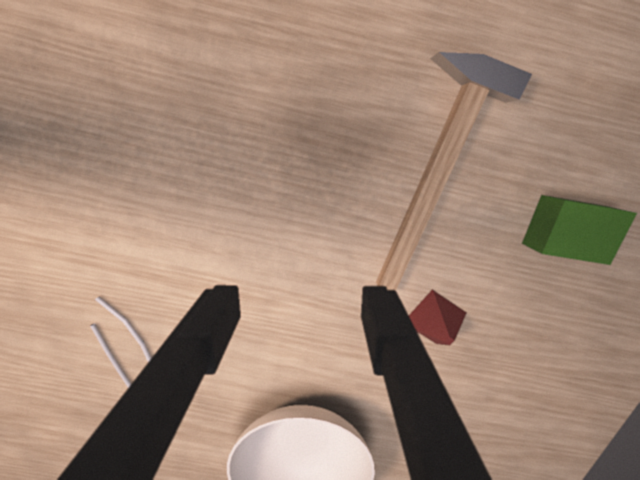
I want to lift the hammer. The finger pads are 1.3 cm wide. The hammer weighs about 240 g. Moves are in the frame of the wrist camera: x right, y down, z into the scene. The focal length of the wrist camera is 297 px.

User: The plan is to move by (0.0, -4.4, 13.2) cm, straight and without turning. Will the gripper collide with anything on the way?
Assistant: No

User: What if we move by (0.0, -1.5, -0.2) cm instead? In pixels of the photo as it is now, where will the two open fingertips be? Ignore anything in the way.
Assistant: (239, 266) and (361, 266)

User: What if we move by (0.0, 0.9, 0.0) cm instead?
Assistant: (240, 321) and (360, 322)

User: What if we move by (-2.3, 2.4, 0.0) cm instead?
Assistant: (185, 358) and (306, 358)

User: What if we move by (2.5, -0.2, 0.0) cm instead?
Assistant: (299, 296) and (420, 297)

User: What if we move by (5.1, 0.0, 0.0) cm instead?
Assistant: (360, 301) and (481, 302)

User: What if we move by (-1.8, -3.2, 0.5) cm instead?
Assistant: (202, 225) and (319, 226)

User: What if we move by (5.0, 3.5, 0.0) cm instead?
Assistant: (359, 385) and (480, 386)

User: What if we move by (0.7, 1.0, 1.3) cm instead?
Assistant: (262, 317) and (371, 317)
